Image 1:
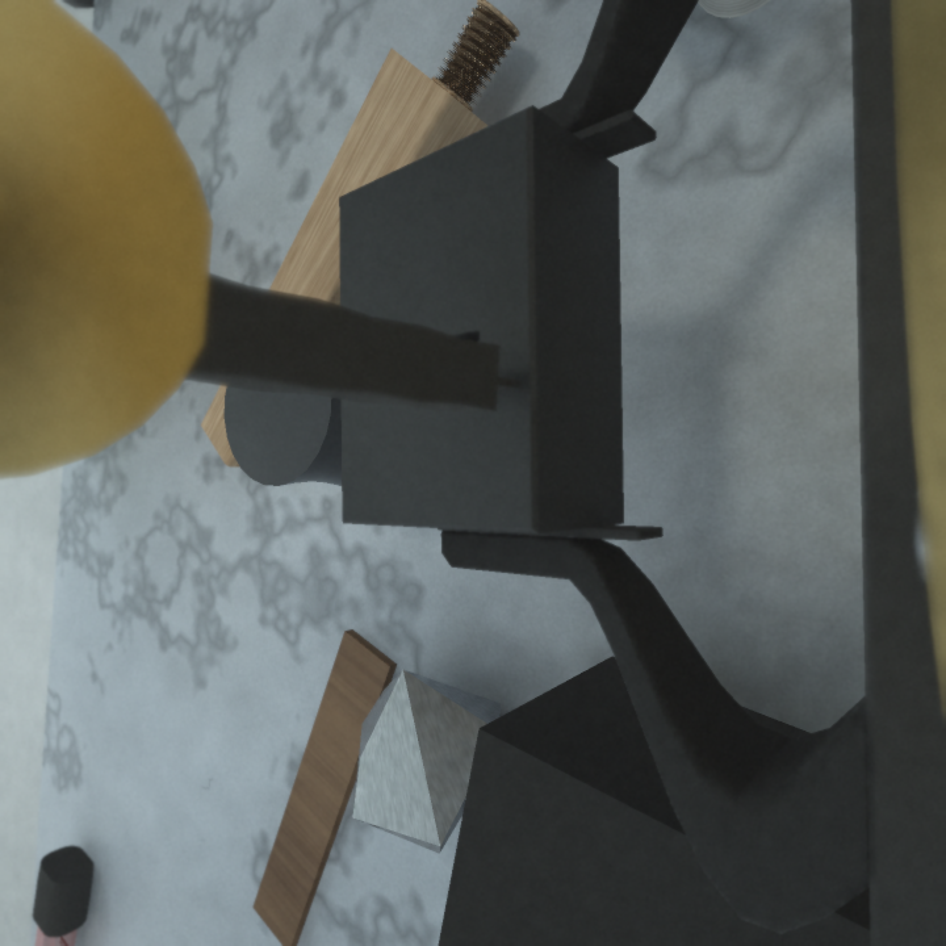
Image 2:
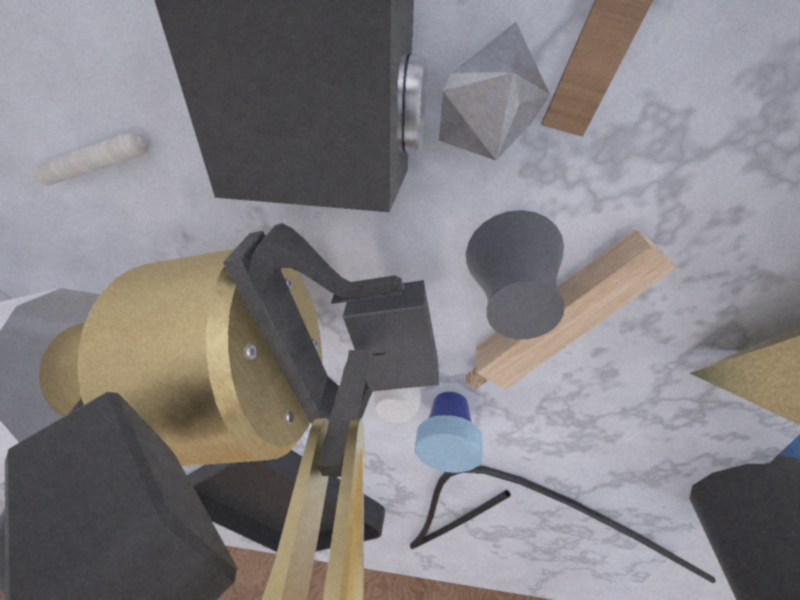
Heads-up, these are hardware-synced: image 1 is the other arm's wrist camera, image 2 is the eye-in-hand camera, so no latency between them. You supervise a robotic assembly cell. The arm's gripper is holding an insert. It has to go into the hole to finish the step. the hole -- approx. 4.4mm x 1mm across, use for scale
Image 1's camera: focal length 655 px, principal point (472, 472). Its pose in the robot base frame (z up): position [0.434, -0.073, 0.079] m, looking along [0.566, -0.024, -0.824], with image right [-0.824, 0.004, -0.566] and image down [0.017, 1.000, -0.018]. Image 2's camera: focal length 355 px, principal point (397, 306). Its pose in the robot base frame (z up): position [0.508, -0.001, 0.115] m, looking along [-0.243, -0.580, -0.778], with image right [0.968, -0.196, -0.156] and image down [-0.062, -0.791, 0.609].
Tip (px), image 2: (362, 345)
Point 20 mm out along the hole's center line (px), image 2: (373, 398)
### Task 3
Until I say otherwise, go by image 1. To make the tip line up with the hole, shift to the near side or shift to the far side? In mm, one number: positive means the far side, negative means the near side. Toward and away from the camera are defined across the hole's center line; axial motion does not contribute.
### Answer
6.3
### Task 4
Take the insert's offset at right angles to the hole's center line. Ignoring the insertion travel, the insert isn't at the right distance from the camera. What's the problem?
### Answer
It's too close to the camera.
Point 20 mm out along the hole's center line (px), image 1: (277, 296)
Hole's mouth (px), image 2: (379, 354)
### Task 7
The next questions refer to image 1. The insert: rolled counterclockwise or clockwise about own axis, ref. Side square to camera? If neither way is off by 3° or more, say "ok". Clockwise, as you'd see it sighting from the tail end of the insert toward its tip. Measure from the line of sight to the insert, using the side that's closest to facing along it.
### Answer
Counterclockwise
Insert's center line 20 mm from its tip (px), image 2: (351, 390)
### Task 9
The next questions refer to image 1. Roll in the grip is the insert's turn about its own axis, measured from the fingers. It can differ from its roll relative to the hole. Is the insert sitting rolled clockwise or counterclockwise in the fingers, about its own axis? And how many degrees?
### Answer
5.3° counterclockwise
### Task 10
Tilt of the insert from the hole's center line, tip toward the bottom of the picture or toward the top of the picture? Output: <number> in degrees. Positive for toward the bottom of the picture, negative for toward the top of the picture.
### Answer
0.4
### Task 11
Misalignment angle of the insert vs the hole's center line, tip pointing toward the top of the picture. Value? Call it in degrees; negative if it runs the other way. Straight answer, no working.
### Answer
-0.4
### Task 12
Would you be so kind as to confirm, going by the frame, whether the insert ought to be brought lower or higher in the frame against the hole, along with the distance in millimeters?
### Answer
Higher, 3.4 mm
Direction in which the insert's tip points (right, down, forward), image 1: [0.63, 0.00, 0.78]
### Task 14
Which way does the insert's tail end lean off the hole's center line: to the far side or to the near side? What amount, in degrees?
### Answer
2.2° to the near side
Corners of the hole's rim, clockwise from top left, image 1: (444, 337), (478, 330), (478, 341), (444, 348)
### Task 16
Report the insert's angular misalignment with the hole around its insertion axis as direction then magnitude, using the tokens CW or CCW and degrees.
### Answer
CW 4.5
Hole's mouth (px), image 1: (461, 339)
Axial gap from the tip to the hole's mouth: 0.2 mm
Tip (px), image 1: (501, 385)
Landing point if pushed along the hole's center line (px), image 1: (503, 385)
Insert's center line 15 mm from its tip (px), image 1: (379, 363)
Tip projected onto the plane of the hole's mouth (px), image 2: (362, 345)
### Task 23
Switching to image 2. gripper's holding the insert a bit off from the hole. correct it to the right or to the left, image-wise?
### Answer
to the right
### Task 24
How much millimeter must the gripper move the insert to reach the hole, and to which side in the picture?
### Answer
6.5 mm to the right
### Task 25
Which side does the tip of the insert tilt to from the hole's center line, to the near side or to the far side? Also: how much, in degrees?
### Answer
0.6° to the near side
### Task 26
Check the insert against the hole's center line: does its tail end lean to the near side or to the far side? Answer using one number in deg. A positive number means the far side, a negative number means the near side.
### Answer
0.6
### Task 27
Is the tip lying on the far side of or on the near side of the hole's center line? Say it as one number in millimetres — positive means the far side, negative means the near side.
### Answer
-2.9
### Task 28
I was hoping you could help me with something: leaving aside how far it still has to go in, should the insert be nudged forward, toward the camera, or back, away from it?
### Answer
back
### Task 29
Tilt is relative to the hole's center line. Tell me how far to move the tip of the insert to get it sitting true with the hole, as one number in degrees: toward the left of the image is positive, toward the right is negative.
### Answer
2.1°
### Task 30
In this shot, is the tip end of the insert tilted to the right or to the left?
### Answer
It's tilted to the right.
